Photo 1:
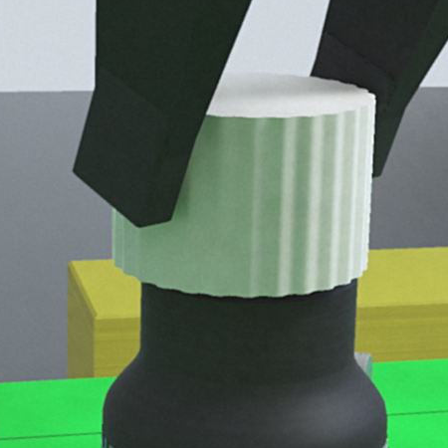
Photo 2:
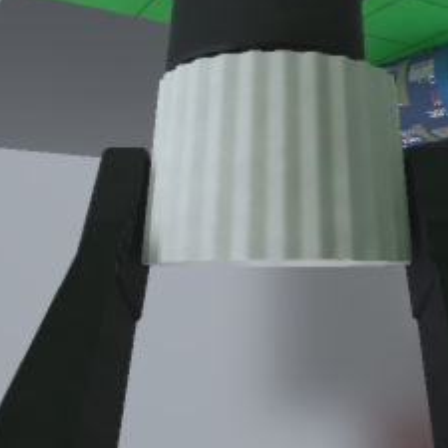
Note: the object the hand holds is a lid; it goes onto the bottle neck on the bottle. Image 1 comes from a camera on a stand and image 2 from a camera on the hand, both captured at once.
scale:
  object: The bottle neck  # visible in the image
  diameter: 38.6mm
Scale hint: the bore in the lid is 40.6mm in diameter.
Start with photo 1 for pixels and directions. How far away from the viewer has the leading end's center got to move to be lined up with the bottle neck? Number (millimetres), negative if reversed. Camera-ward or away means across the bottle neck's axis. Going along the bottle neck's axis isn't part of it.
1.4

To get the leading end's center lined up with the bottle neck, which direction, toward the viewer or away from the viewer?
Away
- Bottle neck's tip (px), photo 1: (249, 266)
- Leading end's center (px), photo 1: (239, 259)
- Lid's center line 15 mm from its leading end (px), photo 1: (242, 176)
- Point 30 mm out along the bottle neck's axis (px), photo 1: (255, 100)
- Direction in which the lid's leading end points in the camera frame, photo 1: [-0.03, 0.97, 0.24]
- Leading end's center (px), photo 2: (278, 90)
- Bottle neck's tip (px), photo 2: (266, 80)
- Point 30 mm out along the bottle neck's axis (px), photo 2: (263, 253)
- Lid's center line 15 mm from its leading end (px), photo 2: (277, 171)
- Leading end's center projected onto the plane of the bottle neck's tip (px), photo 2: (278, 81)
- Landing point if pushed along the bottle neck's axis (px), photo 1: (239, 268)
